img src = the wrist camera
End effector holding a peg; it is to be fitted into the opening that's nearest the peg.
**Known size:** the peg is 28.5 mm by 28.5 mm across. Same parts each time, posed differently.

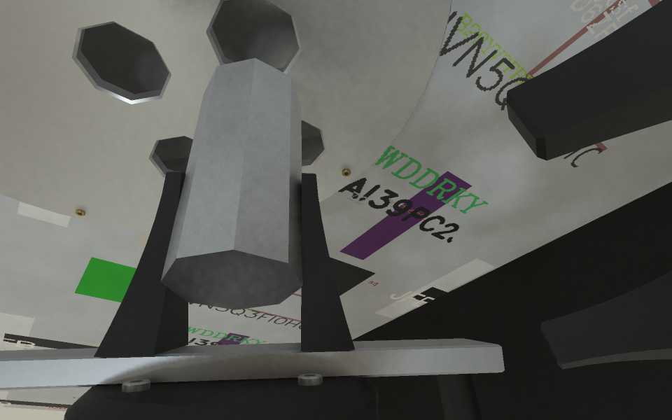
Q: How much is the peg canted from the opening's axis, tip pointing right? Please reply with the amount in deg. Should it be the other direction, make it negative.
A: -1
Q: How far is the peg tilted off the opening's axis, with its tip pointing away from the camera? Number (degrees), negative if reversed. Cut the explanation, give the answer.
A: -2
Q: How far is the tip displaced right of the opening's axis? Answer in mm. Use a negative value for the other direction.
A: 2

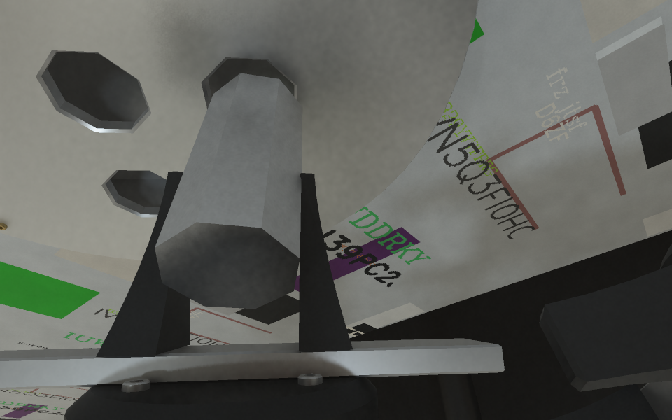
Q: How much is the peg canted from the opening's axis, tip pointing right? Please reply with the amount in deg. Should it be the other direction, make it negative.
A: 2
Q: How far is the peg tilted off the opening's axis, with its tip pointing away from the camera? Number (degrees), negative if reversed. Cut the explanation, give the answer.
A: 7
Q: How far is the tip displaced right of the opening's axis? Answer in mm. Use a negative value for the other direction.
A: 3

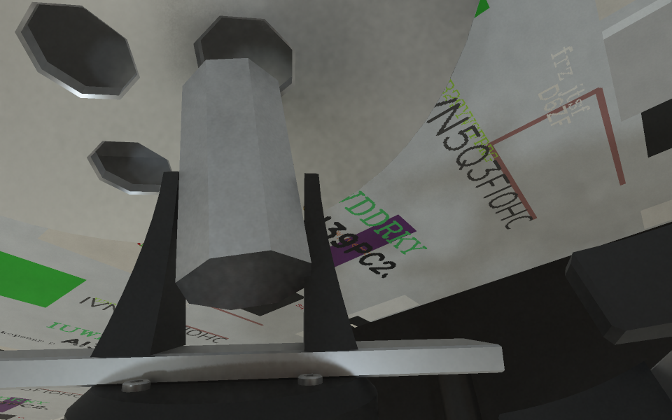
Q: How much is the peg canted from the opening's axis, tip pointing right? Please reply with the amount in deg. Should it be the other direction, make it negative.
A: -9
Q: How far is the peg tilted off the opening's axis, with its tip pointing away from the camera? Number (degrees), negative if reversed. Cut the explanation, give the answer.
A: -1
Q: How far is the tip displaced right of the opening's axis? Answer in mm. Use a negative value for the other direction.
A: -2
